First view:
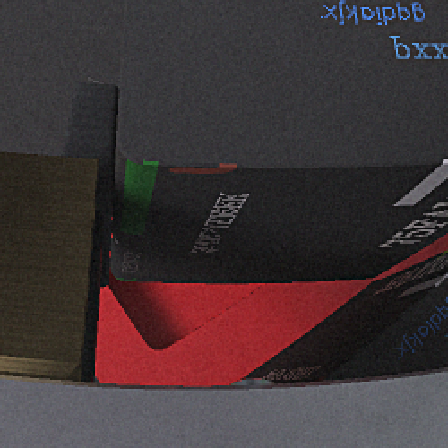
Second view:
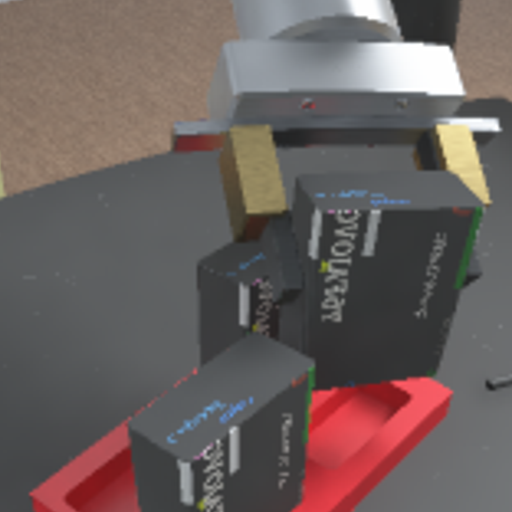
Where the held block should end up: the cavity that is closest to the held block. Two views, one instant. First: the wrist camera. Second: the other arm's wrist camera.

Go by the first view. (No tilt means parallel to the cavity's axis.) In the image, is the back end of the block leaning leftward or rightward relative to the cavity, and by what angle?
Leftward, 2°
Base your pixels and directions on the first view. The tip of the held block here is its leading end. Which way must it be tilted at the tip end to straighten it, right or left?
left
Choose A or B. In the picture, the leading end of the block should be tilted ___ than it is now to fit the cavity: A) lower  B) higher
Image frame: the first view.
B
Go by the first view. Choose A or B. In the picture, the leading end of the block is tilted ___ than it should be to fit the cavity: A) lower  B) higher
A
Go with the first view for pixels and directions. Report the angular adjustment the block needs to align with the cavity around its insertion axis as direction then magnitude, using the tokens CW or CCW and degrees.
CCW 35
